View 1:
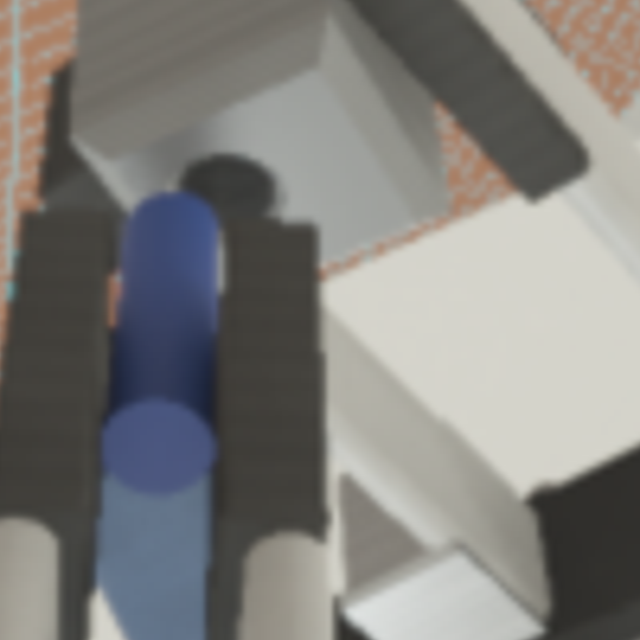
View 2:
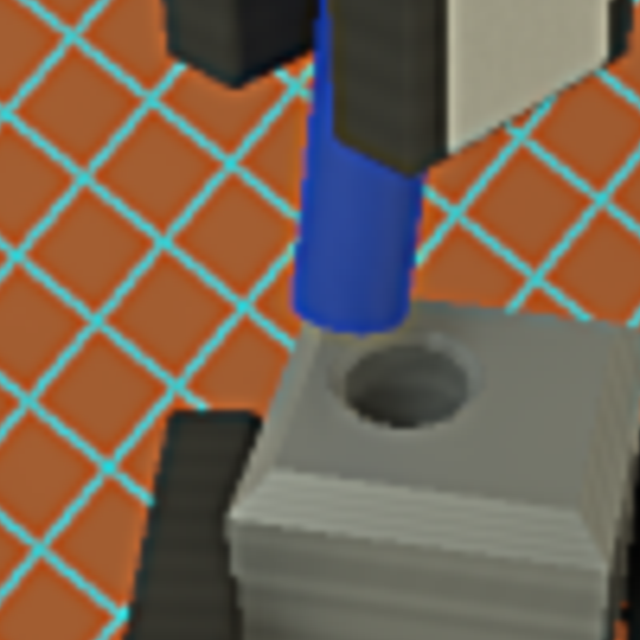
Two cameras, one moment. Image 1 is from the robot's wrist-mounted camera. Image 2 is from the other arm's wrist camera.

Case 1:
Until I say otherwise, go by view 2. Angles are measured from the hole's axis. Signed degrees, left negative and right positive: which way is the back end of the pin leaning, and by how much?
+7°
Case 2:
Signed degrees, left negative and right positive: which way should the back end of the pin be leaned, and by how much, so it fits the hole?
-7°
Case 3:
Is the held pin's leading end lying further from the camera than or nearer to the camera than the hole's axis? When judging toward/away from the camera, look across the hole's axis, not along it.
Further
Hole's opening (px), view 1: (225, 199)
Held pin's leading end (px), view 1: (171, 233)
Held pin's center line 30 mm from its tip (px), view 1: (157, 436)
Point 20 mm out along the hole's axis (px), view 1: (231, 369)
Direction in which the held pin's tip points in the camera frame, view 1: [0.05, -0.48, 0.88]
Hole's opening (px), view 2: (406, 376)
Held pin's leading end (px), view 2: (349, 305)
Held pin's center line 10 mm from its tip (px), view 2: (366, 165)
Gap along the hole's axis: 3.8 mm
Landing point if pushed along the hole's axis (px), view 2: (350, 350)
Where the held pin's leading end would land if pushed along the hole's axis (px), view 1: (171, 204)
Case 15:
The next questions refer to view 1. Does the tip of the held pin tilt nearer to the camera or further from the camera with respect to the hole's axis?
Further
